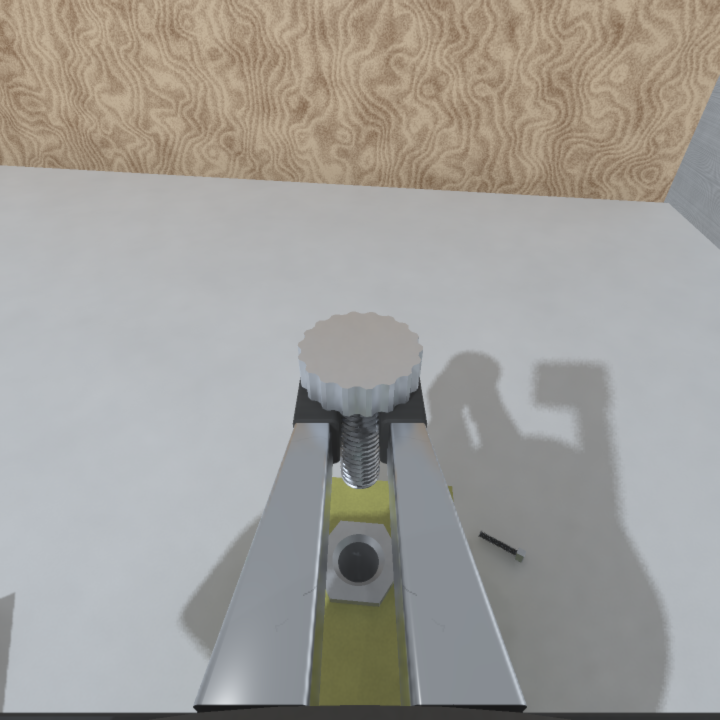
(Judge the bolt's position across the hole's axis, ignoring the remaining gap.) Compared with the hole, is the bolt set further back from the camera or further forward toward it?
Further back
